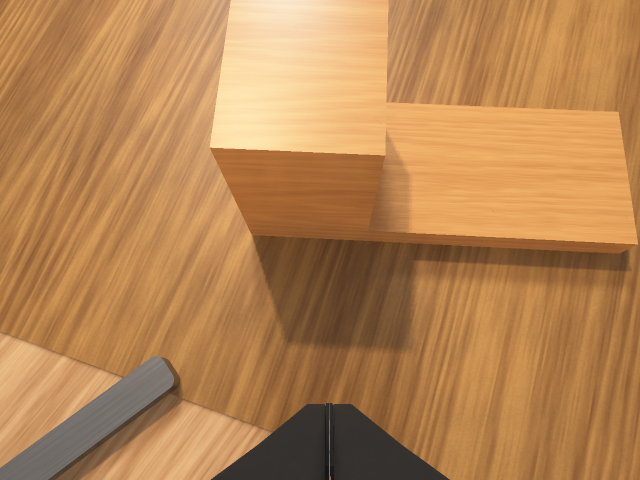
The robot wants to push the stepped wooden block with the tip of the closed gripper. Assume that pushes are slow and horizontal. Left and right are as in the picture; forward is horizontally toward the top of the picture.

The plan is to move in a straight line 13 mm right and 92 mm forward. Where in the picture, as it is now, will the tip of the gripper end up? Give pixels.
(364, 131)

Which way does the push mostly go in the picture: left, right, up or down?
up

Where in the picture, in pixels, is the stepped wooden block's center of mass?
(364, 143)

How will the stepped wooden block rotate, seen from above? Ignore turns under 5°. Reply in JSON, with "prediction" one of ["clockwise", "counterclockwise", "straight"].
{"prediction": "straight"}

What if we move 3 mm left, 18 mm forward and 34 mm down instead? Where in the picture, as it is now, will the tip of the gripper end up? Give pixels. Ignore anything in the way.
(321, 357)

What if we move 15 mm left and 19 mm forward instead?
(280, 344)
